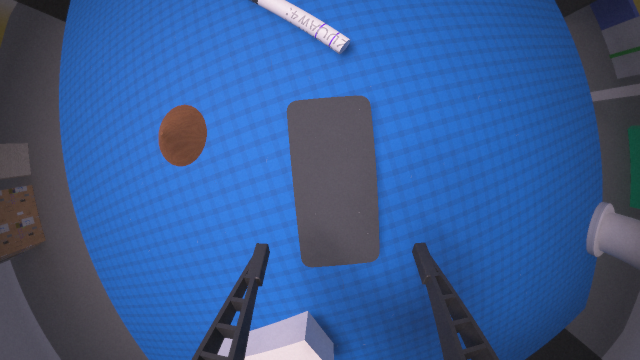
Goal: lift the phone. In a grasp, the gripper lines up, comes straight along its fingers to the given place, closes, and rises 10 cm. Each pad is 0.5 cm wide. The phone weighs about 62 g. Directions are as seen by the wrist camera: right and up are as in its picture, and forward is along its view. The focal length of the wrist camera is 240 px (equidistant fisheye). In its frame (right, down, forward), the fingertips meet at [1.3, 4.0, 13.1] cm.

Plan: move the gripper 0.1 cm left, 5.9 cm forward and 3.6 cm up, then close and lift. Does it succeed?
Yes.

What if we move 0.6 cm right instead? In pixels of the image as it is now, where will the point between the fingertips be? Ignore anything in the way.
[353, 250]

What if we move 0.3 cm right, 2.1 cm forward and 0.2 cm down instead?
[343, 243]

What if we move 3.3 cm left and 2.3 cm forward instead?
[289, 239]

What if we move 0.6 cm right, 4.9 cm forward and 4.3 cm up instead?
[345, 175]
